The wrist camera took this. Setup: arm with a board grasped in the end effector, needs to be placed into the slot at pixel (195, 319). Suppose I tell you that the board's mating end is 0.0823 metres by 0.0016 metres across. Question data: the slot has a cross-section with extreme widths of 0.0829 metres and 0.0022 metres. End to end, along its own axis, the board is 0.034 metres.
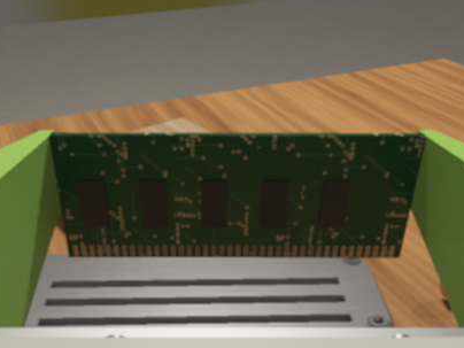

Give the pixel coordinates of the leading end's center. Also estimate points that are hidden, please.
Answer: (234, 255)
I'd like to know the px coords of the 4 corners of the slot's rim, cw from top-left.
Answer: (44, 319), (344, 315), (346, 320), (42, 325)
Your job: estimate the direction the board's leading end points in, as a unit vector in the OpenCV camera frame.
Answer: [0.00, 0.85, 0.52]
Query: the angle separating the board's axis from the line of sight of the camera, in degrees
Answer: 50°
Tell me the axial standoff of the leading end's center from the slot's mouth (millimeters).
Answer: 20 mm
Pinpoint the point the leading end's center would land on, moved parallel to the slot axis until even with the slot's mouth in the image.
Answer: (232, 318)
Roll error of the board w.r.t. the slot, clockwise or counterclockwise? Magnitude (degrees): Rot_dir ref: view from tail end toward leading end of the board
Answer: clockwise, 1°
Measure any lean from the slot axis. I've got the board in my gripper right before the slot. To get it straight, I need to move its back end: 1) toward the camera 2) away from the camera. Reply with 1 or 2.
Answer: 2
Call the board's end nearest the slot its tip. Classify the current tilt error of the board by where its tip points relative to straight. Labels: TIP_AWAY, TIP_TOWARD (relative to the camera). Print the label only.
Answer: TIP_AWAY
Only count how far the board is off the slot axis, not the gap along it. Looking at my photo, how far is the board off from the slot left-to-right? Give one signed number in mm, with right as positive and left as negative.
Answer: +10 mm
